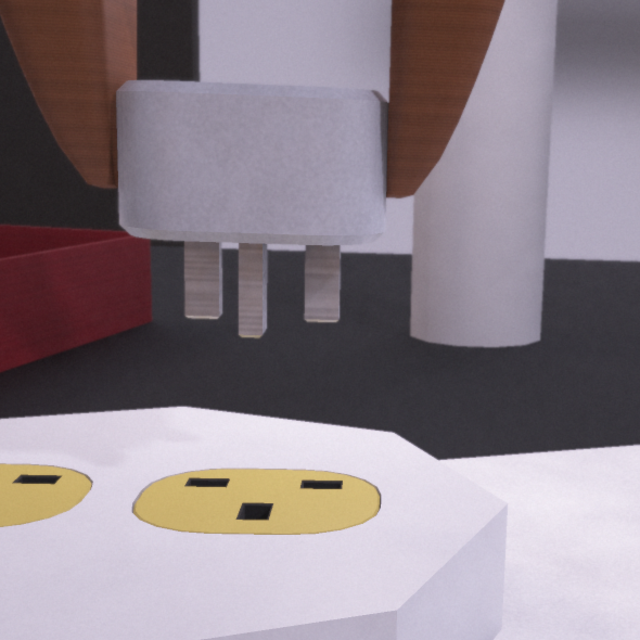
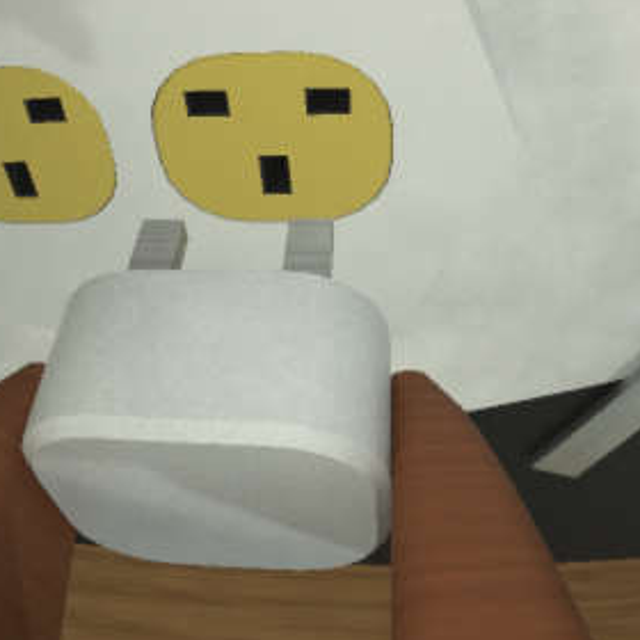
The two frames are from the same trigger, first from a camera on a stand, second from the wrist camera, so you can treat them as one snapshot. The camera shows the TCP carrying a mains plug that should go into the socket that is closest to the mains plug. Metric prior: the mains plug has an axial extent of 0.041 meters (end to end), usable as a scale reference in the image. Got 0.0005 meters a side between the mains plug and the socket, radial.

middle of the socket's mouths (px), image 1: [259, 498]
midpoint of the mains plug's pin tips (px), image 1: [257, 327]
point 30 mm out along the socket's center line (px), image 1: [259, 339]
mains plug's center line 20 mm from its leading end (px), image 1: [257, 214]
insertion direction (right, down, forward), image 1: [-0.03, 0.97, 0.24]
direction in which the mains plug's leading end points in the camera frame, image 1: [-0.04, 0.97, 0.23]
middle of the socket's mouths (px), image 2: [271, 144]
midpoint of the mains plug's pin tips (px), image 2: [246, 270]
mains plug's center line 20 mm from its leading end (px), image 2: [228, 375]
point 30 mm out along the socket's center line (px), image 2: [249, 260]
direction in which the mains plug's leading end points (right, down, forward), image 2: [0.00, -0.71, 0.71]
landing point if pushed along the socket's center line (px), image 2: [270, 144]
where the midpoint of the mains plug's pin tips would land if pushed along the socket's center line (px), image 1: [258, 498]

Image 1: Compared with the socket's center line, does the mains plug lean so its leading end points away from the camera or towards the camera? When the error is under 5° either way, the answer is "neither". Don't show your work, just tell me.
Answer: neither

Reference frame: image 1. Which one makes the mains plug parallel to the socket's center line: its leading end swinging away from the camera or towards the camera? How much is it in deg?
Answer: 0°

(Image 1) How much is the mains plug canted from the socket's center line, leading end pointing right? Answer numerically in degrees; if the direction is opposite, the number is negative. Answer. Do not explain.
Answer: 0

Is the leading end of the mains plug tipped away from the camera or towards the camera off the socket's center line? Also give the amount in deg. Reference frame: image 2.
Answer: 0°
